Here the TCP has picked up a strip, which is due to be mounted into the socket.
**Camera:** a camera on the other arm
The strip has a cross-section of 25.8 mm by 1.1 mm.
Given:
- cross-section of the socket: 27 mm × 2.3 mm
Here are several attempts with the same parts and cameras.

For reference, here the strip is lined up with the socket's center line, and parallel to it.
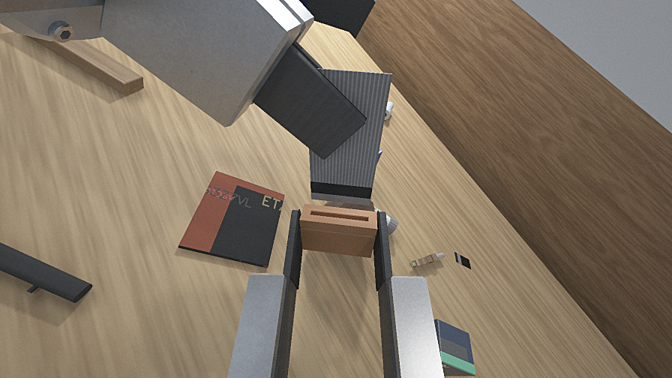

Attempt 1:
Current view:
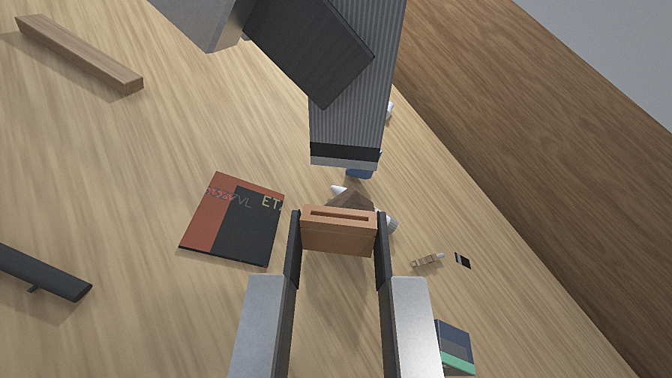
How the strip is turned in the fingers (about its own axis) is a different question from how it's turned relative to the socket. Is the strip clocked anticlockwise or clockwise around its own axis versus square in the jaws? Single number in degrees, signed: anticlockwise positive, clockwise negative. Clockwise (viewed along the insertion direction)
+7
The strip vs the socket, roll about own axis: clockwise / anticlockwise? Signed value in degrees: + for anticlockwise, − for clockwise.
0
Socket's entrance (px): (339, 215)
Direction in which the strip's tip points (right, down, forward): [-0.03, 0.76, 0.65]

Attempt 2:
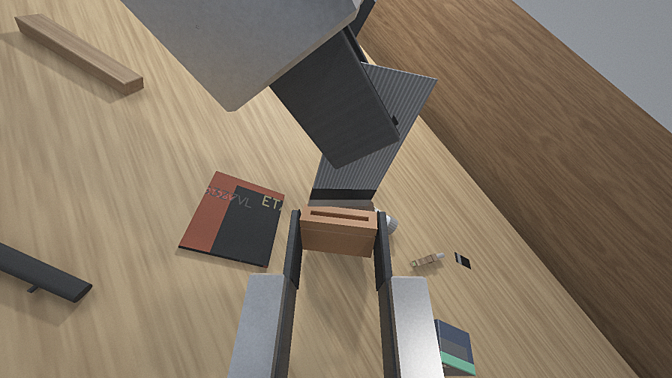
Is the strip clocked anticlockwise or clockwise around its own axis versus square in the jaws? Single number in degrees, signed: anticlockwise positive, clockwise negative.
+21
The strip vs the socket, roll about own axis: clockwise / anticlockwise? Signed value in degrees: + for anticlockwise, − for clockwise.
+21
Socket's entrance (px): (339, 215)
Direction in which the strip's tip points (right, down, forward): [-0.26, 0.68, 0.68]

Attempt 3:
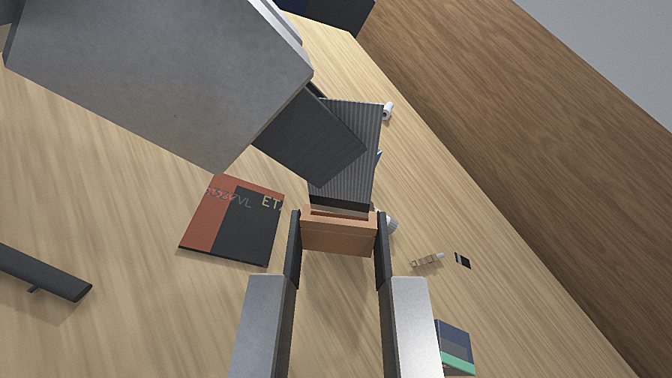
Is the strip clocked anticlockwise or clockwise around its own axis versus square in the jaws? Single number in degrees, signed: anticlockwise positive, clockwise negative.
-24
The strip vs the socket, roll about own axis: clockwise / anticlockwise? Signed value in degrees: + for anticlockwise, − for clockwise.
-5
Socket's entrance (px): (339, 215)
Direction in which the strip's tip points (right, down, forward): [0.02, 0.66, 0.75]

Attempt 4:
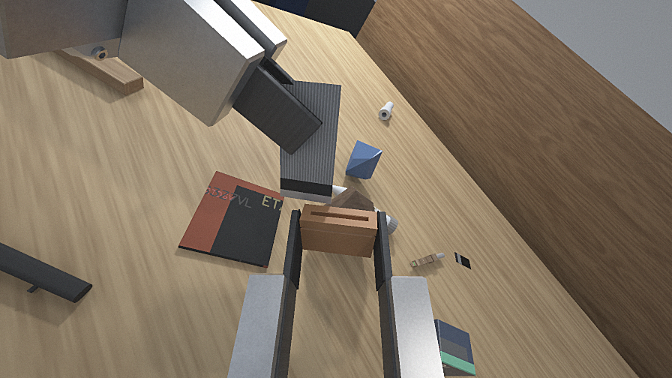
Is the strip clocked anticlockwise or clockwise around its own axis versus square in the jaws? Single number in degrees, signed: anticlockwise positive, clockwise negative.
0
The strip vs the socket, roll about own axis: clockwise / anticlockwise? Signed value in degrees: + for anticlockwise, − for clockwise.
-3
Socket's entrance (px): (339, 215)
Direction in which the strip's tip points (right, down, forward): [-0.09, 0.90, 0.43]
